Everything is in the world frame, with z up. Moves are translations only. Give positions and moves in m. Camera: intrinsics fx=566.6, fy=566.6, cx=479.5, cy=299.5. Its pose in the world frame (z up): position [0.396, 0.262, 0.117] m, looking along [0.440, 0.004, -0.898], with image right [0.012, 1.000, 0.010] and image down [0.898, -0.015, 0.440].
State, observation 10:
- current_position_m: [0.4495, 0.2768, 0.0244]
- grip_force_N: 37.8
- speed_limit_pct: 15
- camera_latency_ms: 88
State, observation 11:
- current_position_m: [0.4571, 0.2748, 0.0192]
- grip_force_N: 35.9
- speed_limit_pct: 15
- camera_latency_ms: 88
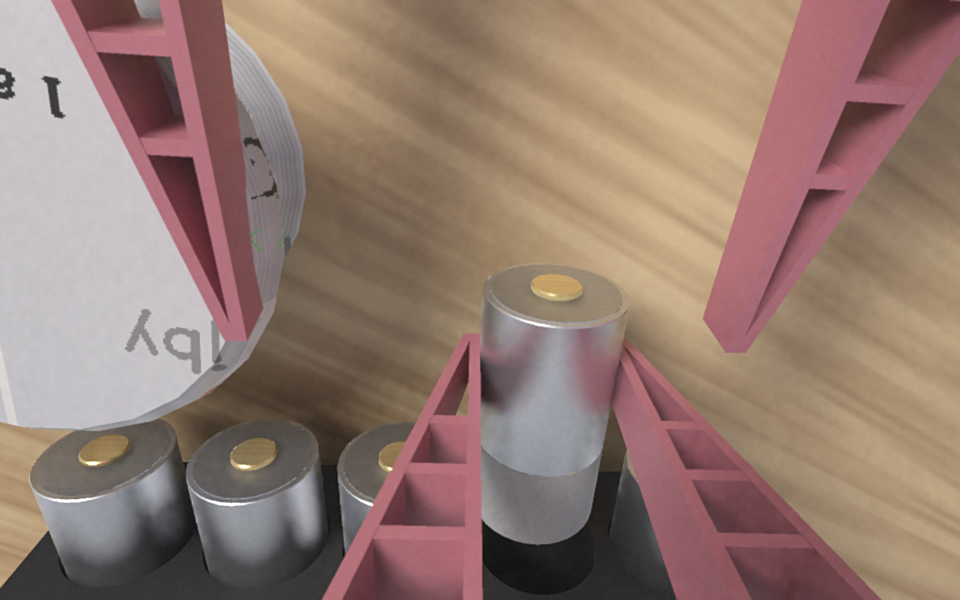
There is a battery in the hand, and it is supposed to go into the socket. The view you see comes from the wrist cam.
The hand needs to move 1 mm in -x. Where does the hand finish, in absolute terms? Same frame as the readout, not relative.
[0.4561, 0.2748, 0.0192]
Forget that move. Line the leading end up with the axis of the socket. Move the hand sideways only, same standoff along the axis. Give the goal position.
[0.4572, 0.2771, 0.0192]
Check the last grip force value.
35.9 N
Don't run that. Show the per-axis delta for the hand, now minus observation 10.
[0.0076, -0.0020, -0.0052]
